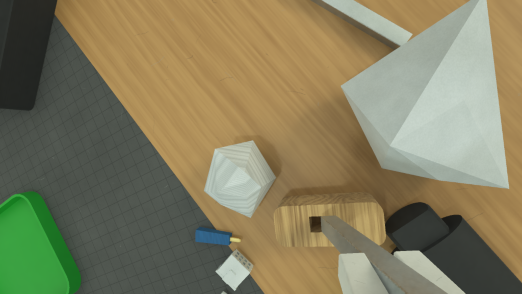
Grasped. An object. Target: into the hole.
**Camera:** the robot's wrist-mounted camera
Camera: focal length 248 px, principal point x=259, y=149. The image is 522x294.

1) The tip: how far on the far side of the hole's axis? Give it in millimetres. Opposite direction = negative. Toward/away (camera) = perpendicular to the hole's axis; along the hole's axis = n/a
-2.0
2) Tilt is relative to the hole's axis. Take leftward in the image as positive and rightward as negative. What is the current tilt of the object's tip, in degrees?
13.1°
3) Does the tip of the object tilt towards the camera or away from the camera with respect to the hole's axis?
away
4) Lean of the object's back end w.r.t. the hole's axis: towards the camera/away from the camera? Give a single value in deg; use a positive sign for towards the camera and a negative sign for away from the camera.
7.4
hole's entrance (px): x=317, y=224
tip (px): x=329, y=223
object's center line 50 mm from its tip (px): x=359, y=251
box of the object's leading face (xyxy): [320, 215, 337, 232]
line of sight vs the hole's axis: 20.0 degrees
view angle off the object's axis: 18.8 degrees
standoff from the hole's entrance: 3.3 mm
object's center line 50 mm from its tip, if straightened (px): x=332, y=264
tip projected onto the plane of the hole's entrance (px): x=329, y=222
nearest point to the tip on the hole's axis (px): x=317, y=226
